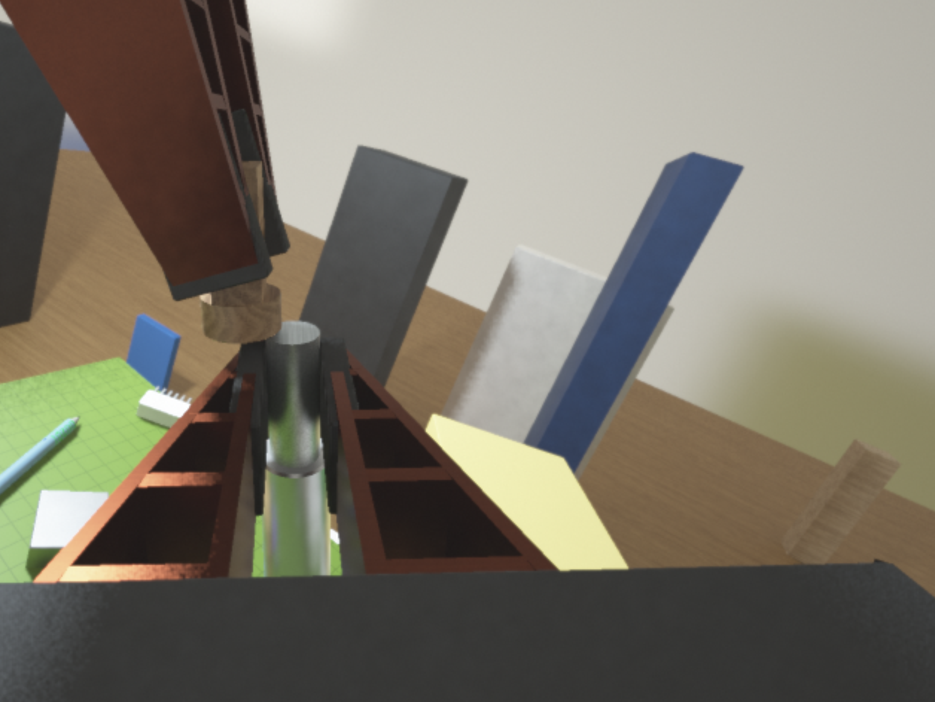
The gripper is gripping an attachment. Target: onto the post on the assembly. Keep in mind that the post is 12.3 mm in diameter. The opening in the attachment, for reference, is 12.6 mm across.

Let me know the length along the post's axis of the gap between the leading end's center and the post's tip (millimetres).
1
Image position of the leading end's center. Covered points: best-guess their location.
(242, 328)
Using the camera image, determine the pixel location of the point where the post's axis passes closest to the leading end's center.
(292, 330)
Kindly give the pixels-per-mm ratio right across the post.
4.4
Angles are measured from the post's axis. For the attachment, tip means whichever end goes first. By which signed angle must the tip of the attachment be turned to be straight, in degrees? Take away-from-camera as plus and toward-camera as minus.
+3.0°
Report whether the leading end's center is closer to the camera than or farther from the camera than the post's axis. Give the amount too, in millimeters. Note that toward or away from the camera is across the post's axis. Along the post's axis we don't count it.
2 mm farther
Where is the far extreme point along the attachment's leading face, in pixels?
(243, 314)
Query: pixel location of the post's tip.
(292, 332)
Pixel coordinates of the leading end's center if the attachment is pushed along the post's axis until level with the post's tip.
(242, 330)
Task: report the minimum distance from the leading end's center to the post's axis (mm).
11
